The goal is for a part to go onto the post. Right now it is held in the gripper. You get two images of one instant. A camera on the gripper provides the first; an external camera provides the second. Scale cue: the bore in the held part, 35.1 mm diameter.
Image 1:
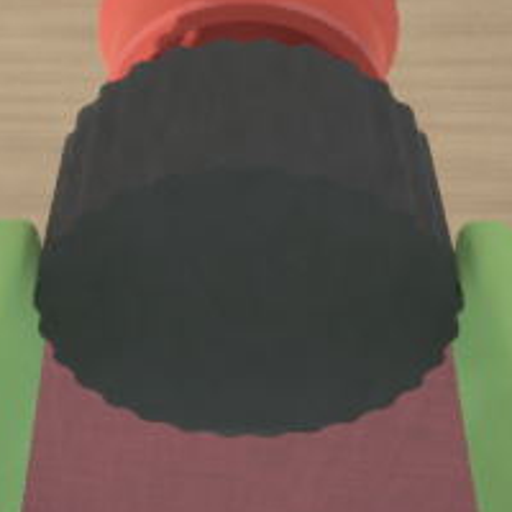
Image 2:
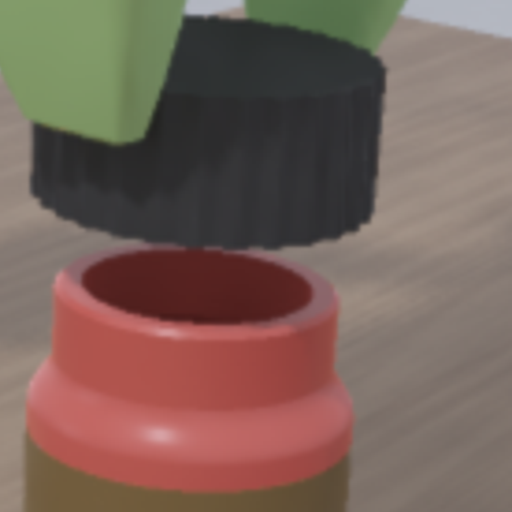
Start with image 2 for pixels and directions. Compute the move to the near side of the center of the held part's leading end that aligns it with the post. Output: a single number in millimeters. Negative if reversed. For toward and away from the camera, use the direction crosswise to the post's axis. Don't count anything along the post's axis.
-0.1
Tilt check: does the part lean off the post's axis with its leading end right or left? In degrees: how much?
0 deg
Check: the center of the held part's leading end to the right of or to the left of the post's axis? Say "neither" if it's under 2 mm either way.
neither
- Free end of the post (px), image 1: [246, 114]
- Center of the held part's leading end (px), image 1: [245, 183]
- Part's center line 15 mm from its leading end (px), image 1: [246, 300]
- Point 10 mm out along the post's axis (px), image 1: [246, 177]
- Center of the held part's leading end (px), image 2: [203, 197]
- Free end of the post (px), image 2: [197, 285]
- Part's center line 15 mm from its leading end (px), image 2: [211, 70]
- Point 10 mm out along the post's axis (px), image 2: [202, 203]
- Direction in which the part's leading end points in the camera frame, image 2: [-0.09, 0.92, 0.38]
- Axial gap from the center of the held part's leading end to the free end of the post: 10.8 mm
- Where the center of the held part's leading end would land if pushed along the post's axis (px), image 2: [198, 285]
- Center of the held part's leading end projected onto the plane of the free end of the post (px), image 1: [246, 114]
